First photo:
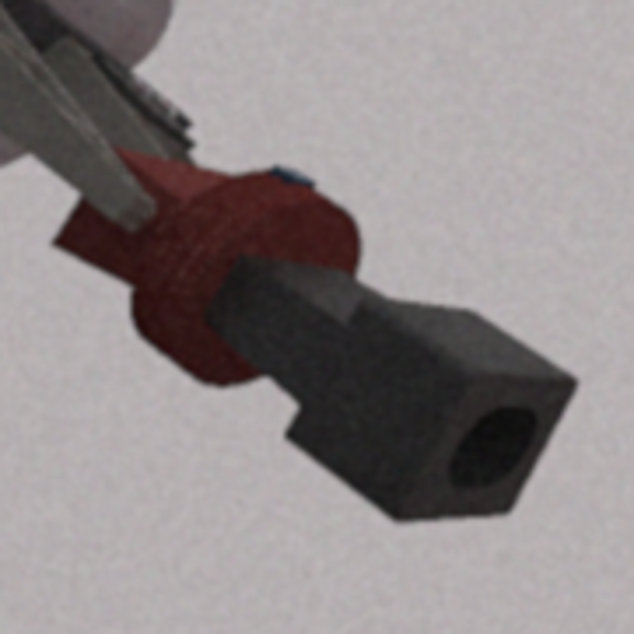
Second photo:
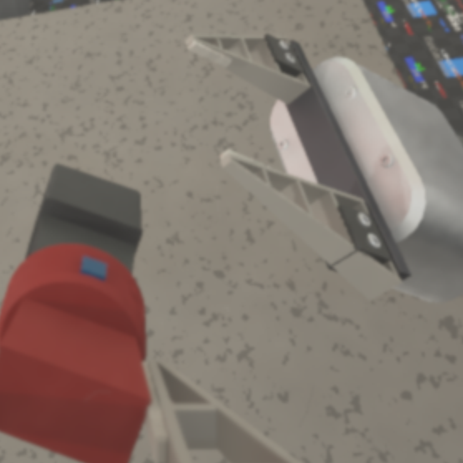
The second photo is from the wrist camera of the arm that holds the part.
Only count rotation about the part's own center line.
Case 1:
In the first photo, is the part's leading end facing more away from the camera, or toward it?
toward
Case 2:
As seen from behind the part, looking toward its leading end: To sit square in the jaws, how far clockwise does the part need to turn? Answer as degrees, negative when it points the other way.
-17
